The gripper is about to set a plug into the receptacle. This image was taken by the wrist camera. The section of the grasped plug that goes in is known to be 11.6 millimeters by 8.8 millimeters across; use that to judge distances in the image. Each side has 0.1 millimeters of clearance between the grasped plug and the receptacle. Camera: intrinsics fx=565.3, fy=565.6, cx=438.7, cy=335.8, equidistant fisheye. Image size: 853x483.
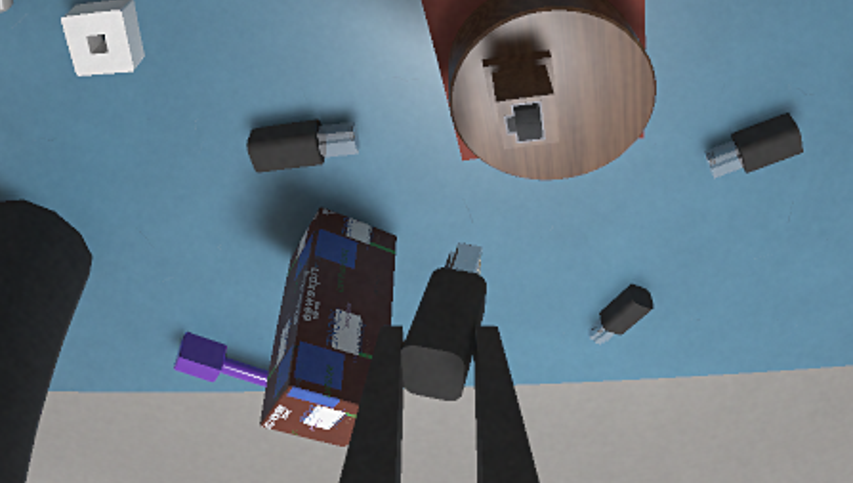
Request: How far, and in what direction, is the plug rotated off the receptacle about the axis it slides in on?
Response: 12 degrees clockwise
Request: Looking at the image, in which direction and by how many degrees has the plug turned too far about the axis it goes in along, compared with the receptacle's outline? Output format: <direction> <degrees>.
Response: clockwise 12
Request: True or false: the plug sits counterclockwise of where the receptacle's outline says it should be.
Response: False.
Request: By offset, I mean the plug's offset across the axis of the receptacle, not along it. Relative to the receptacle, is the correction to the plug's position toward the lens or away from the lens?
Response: Toward the lens
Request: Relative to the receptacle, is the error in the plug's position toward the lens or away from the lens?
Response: Away from the lens
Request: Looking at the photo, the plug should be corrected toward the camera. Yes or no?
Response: Yes
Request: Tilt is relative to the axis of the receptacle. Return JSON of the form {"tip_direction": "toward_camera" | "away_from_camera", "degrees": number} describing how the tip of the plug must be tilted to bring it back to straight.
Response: {"tip_direction": "toward_camera", "degrees": 14}
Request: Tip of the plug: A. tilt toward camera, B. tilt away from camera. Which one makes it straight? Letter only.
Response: A
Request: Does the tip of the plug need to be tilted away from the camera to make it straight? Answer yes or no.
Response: no
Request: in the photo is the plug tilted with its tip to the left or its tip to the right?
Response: right
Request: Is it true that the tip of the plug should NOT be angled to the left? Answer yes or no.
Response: no
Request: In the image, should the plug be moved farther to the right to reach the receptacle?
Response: Yes
